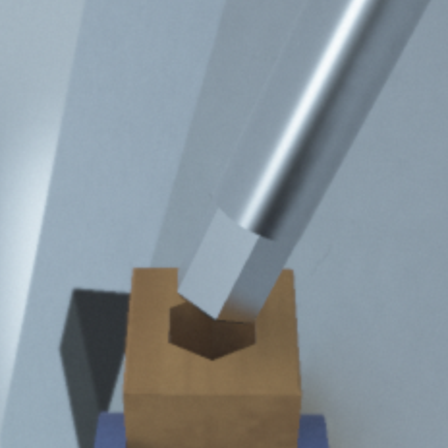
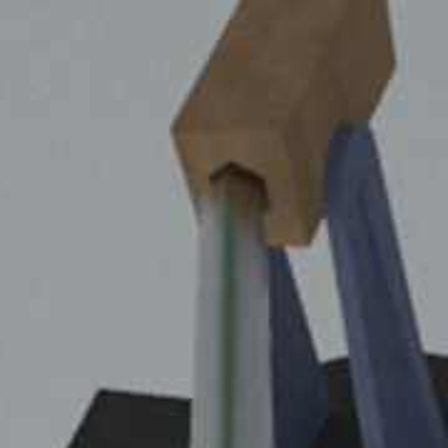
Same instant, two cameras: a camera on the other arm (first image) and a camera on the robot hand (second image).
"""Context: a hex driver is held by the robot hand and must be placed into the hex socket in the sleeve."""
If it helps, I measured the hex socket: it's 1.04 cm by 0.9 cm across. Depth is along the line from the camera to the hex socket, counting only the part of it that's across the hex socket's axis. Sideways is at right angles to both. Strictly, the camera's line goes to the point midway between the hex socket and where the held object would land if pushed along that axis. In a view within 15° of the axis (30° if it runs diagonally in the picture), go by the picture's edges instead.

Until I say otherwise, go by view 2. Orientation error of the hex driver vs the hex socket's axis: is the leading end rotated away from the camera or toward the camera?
Away

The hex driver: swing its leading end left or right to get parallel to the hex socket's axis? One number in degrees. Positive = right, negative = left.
12

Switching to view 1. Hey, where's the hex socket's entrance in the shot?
(212, 325)

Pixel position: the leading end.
(212, 301)

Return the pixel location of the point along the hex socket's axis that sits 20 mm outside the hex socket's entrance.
(213, 155)

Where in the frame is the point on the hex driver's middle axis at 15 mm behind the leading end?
(281, 168)

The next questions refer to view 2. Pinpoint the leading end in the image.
(231, 207)

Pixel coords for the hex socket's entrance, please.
(239, 192)

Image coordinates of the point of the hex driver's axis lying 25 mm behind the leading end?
(232, 292)

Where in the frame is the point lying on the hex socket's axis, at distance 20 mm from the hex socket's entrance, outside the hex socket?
(187, 293)

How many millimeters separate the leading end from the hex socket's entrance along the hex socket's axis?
3.1 mm

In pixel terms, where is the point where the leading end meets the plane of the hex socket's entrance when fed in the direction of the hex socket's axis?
(239, 191)

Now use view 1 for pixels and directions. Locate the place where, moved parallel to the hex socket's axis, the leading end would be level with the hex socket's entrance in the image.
(212, 324)

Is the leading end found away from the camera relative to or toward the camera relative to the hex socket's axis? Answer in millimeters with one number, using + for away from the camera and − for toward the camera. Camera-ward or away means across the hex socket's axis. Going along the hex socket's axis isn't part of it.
0.1
